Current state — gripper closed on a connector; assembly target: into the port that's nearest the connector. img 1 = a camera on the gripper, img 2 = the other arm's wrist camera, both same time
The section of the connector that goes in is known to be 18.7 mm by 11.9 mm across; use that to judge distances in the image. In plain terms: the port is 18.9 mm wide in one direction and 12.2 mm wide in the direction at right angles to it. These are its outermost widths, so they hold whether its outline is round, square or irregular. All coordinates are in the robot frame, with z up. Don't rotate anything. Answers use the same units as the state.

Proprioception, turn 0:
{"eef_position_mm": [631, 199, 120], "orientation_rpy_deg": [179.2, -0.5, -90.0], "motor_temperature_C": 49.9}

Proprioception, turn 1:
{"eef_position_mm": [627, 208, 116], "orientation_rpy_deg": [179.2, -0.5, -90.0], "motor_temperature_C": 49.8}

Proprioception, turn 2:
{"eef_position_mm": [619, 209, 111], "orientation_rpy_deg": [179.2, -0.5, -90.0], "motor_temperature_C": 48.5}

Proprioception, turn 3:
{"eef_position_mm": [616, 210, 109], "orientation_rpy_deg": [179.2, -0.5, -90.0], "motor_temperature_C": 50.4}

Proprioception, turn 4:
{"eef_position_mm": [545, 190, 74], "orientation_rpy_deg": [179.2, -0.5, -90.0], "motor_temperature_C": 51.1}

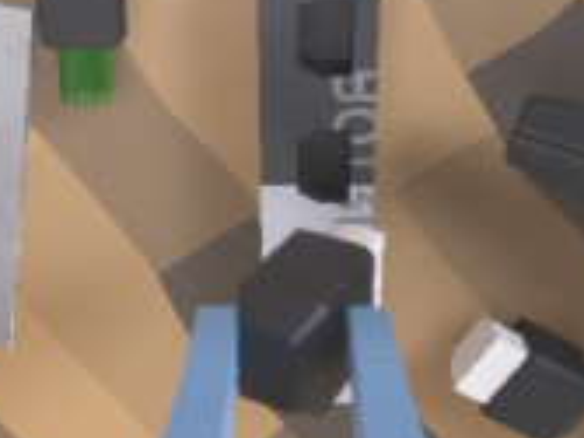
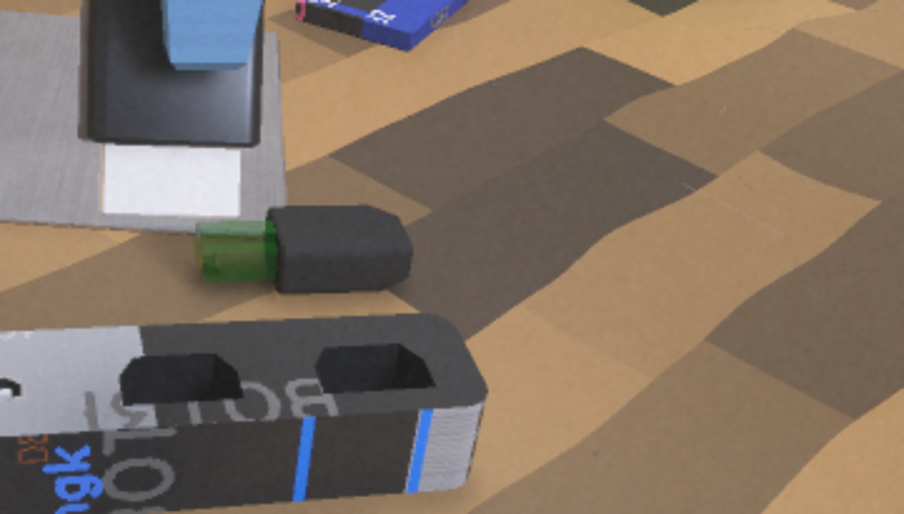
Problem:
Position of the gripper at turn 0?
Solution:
[631, 199, 120]
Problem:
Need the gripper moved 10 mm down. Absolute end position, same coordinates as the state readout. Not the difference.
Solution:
[545, 190, 64]
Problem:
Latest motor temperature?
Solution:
51.1 C
